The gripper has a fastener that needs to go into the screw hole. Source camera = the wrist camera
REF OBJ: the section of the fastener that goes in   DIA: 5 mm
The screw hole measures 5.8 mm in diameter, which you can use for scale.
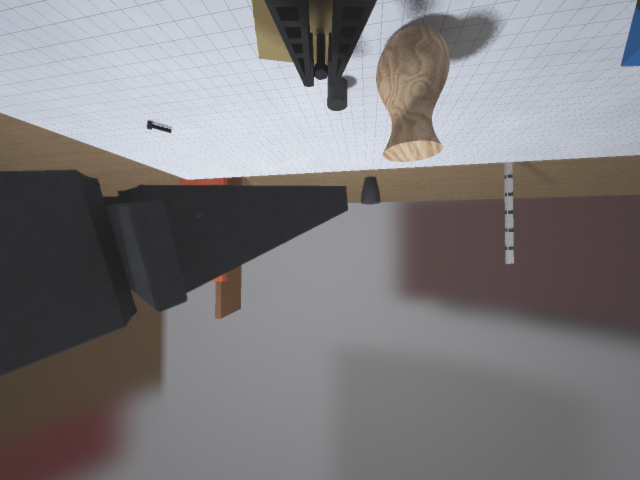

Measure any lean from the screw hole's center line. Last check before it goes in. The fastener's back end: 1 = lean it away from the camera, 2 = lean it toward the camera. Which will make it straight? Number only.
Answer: 1
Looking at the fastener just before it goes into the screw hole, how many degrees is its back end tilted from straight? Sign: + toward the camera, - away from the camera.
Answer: +3°
